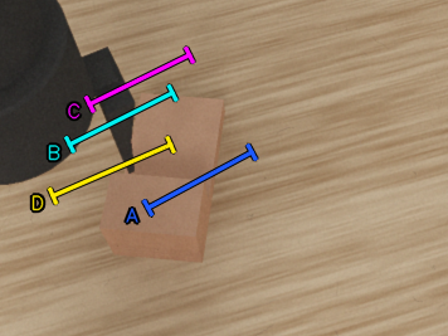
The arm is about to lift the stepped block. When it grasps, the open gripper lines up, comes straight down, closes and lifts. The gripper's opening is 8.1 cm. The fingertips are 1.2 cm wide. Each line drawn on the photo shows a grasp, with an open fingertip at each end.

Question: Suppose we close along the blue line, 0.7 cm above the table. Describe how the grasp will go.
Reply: A finger hits the stepped block on the way in.
